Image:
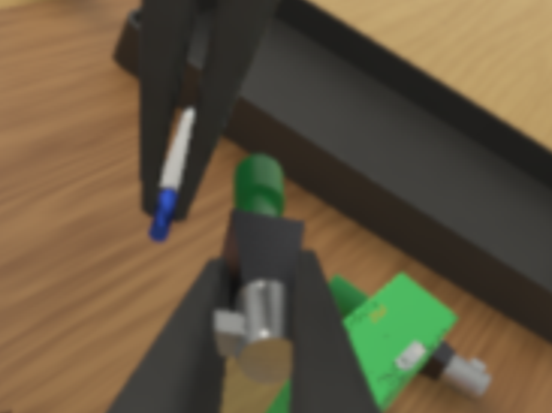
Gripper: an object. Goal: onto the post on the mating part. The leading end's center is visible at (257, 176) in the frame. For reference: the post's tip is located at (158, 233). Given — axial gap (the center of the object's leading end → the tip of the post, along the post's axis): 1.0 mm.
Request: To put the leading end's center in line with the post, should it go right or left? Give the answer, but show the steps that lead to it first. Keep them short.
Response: Leading end at (257, 176), post at (158, 233)
Gap along the axis ≈ 1.0 mm
Pushed straight on, it lands at (257, 174)
Its miss has a component of 83.9 px right
Scale that way ≈ 3.96 px/mm
Offset = 83.9 / 3.96 = 21.2 mm
So: Left
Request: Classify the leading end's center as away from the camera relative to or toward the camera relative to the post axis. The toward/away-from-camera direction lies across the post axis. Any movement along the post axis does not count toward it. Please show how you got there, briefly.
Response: Leading end at (257, 176), post at (158, 233)
Gap along the axis ≈ 1.0 mm
Pushed straight on, it lands at (257, 174)
Its miss has a component of 80.5 px toward the camera
Scale that way ≈ 3.45 px/mm
Offset = 80.5 / 3.45 = 23.3 mm
So: Toward
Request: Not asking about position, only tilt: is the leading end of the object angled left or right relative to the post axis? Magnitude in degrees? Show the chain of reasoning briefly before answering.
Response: Leading end at (257, 176)
50 mm back along its center line: (265, 297)
If it were straight, that would be at (244, 291)
The difference has a component of 21.9 px right
At about 5.2 px/mm, that's 21.9 / 5.2 = 4.2 mm
Its rear end leans asin(4.2 / 50) = 5° that way, so its leading end points left
So: 5° left
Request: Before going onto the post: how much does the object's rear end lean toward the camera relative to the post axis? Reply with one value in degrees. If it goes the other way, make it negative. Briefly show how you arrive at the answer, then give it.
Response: Leading end at (257, 176)
50 mm back along its center line: (265, 297)
If it were straight, that would be at (244, 291)
The difference has a component of 2.6 px away from the camera
At about 4.25 px/mm, that's 2.6 / 4.25 = 0.6 mm
Its rear end leans asin(0.6 / 50) = 1° that way, so its leading end points toward the camera
So: -1
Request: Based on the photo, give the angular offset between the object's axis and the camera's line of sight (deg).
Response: 28
